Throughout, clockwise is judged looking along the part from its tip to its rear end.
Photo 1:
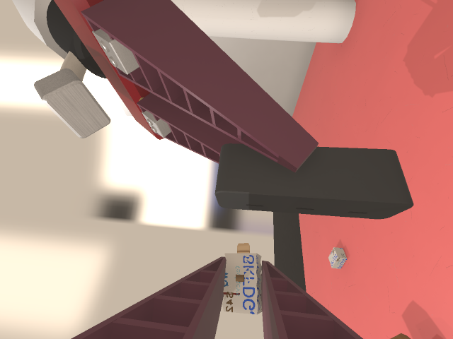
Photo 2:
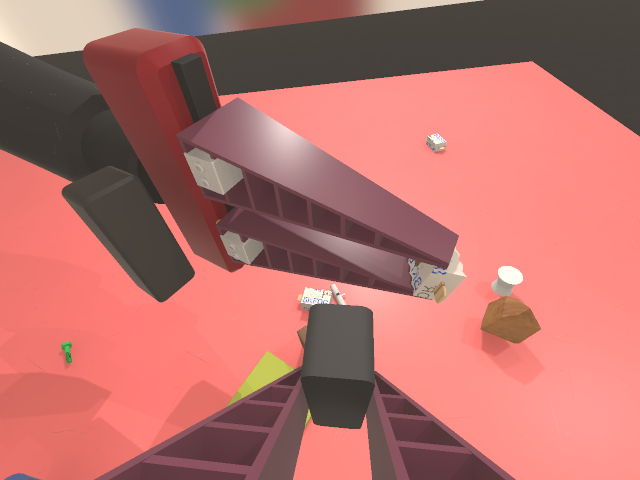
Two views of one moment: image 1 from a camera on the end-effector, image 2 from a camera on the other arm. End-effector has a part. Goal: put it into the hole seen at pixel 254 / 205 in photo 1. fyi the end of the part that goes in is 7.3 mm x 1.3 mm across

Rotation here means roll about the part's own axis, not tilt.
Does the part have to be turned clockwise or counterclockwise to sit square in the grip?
Counterclockwise
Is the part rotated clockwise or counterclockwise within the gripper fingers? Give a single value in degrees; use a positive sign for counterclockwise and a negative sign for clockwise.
-14
